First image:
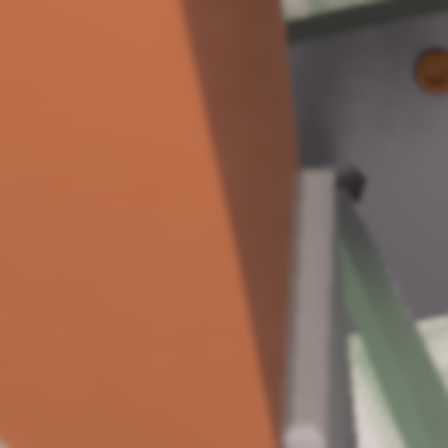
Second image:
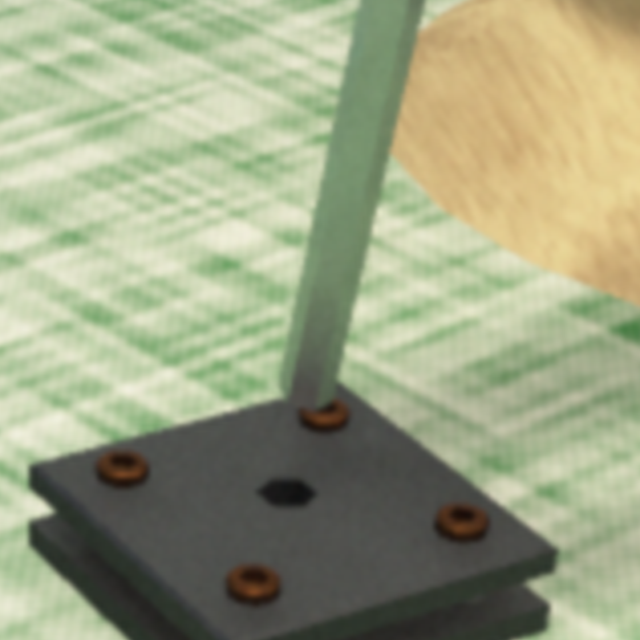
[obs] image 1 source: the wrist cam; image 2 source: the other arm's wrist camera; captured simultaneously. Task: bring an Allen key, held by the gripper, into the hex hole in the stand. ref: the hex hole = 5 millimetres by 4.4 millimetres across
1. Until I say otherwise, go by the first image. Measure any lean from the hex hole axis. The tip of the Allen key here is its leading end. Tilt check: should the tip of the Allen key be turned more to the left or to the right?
right

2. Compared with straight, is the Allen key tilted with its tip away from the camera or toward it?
It's tilted with its tip away from the camera.

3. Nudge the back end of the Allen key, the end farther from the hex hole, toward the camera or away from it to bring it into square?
Away from it

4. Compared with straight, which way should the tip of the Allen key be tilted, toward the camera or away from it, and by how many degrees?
Toward the camera, 4°

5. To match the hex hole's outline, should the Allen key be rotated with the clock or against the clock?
against

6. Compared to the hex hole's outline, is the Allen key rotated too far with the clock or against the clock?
with

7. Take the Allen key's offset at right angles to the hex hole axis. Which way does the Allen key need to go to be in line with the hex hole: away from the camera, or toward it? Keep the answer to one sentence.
It needs to go away from the camera.

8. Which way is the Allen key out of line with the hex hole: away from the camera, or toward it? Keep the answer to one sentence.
It is out of line toward the camera.
